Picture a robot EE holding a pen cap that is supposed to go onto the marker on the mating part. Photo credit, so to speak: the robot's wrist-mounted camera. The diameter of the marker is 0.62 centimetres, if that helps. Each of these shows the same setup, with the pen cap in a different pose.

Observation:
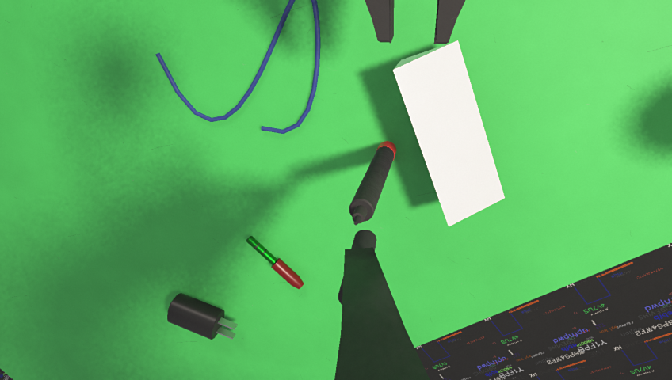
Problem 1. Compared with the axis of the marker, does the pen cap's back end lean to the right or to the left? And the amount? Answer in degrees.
right, 3.5°
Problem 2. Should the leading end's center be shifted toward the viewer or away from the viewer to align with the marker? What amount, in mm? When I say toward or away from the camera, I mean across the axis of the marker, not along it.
toward, 5.1 mm

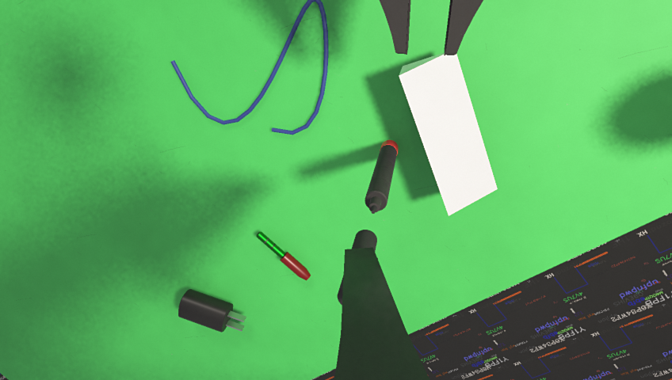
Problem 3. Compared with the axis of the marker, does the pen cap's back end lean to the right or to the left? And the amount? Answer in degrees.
0.0°
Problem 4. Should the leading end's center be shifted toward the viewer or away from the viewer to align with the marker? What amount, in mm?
0.0 mm

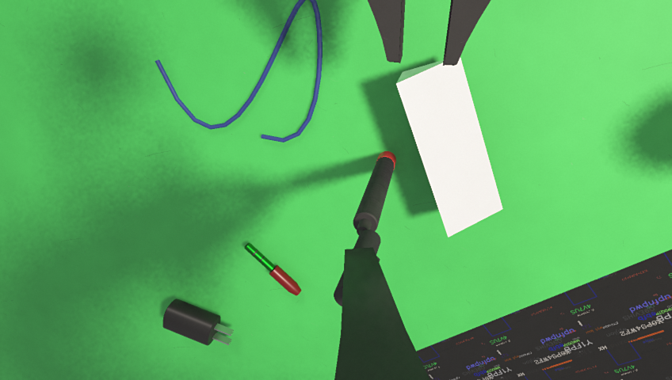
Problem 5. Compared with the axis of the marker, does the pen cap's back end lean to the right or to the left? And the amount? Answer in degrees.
left, 2.6°
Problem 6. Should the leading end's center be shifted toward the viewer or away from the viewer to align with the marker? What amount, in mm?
away, 1.1 mm

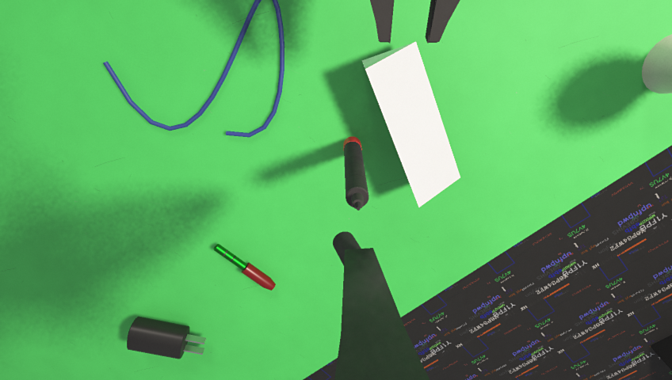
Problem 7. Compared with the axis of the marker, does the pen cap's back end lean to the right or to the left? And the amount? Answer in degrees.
right, 16.4°
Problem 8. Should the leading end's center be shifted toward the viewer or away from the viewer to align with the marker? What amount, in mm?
toward, 5.4 mm
